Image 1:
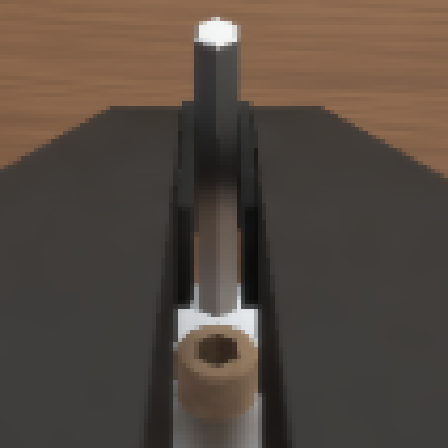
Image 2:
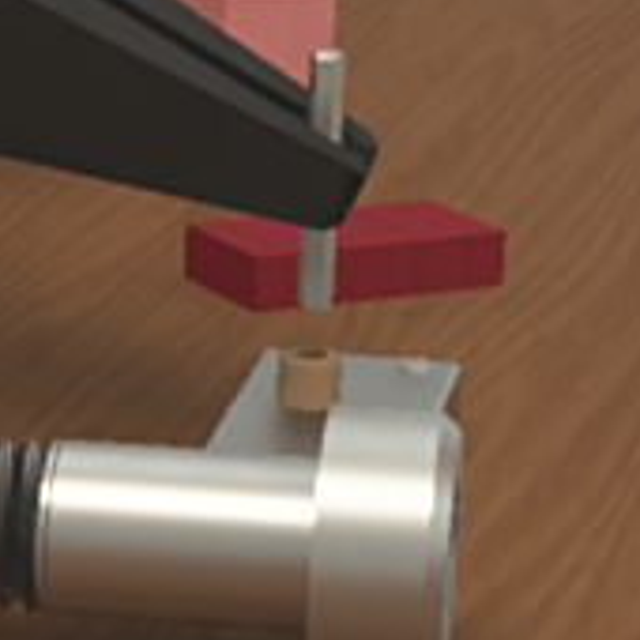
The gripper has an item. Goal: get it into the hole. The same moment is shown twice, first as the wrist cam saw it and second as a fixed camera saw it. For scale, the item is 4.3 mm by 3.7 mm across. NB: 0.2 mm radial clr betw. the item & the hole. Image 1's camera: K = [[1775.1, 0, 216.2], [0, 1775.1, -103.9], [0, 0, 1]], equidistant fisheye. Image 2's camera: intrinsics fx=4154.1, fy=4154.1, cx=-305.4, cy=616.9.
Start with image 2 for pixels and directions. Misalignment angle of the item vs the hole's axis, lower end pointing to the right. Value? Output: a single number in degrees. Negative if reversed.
0
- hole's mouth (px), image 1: (216, 350)
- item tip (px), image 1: (216, 304)
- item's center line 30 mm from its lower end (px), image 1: (216, 54)
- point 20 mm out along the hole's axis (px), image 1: (216, 197)
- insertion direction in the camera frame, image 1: [0.00, 0.86, 0.51]
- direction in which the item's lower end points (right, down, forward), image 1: [0.00, 0.86, 0.51]
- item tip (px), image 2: (314, 307)
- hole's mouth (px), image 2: (310, 354)
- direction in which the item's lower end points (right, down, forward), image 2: [0.00, 0.94, 0.33]
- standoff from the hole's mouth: 6.2 mm
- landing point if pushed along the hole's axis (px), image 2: (312, 354)
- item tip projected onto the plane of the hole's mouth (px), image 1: (216, 348)
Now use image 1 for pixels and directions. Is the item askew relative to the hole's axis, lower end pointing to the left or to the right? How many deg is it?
0°
